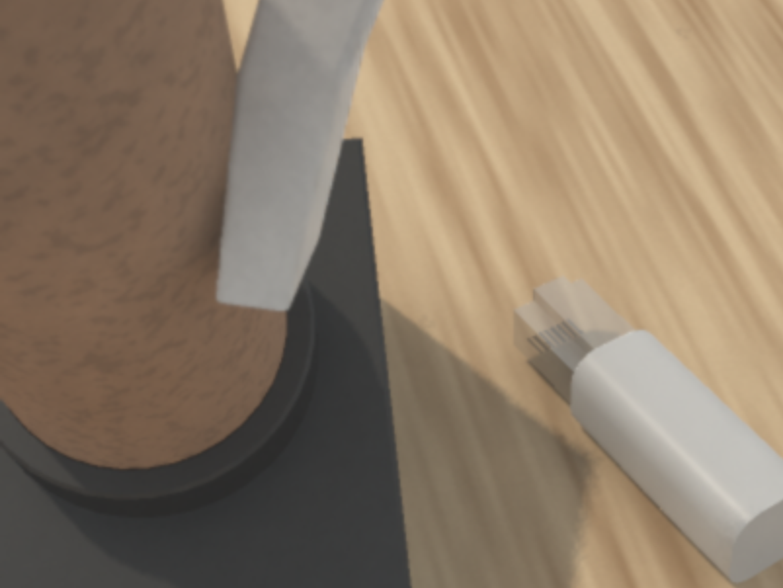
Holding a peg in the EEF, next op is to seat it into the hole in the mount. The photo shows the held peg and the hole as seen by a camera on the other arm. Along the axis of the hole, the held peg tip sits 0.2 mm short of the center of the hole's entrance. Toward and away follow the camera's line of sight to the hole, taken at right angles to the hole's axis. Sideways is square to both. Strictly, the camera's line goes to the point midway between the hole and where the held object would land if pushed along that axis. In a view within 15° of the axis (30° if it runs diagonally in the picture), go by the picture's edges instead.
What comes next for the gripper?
It's lined up and straight, so guide it straight in.
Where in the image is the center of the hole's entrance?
(140, 328)
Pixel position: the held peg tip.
(140, 328)
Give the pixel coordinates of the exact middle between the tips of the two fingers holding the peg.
(45, 235)
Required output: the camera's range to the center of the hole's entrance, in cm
16.4 cm
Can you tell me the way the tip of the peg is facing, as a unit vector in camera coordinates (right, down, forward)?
[-0.14, 0.35, 0.93]
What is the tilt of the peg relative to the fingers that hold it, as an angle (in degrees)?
50
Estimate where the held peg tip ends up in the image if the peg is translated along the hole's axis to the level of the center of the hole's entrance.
(140, 328)
